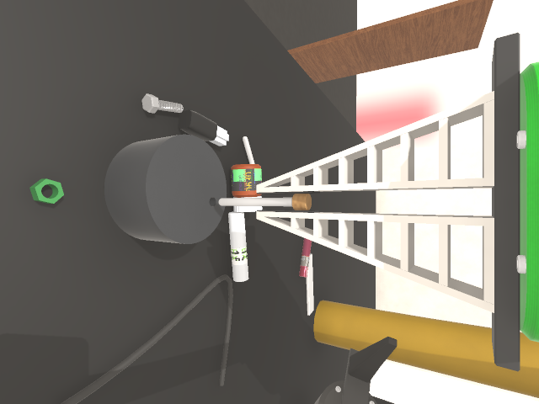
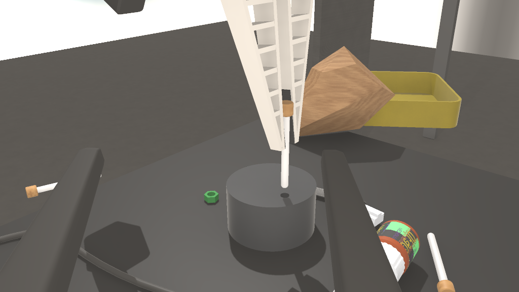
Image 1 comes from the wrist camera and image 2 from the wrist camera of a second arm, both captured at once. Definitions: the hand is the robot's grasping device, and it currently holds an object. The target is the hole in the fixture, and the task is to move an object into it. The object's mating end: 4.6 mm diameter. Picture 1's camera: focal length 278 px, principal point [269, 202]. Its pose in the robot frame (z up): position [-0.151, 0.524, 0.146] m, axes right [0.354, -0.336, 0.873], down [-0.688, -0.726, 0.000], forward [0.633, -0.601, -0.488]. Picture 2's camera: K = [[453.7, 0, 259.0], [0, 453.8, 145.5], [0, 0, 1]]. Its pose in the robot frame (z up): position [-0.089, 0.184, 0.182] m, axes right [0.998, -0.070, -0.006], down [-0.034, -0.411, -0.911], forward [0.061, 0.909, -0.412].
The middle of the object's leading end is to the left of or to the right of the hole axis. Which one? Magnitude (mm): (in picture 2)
0.2 mm left

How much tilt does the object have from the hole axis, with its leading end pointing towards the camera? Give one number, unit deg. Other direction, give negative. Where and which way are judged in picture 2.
0
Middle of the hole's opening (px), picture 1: [212, 201]
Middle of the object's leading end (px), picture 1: [219, 201]
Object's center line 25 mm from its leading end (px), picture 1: [254, 201]
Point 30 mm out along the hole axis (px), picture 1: [254, 201]
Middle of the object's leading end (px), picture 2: [284, 187]
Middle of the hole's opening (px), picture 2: [284, 195]
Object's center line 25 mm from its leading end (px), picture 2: [285, 151]
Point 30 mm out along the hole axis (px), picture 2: [285, 152]
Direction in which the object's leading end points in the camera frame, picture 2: [0.01, 0.91, 0.41]
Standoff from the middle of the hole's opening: 5.5 mm
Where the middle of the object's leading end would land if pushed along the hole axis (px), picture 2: [284, 195]
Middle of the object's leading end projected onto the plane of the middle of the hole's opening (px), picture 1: [212, 201]
